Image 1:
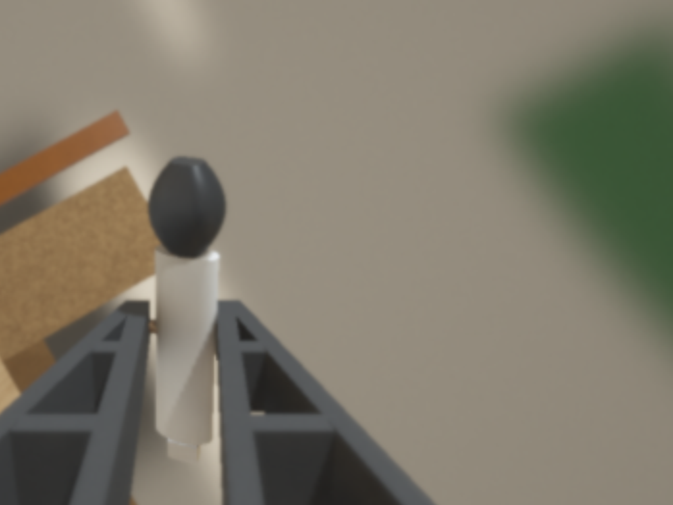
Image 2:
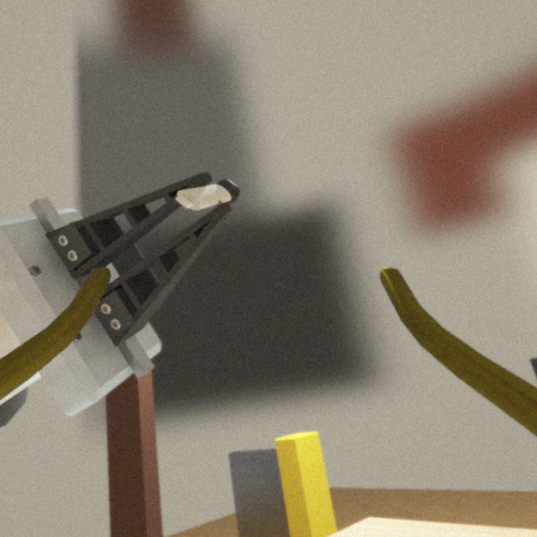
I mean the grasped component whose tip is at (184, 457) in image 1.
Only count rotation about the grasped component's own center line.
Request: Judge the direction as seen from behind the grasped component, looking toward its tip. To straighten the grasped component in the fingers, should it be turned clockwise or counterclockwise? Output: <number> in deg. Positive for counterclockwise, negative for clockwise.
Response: +20
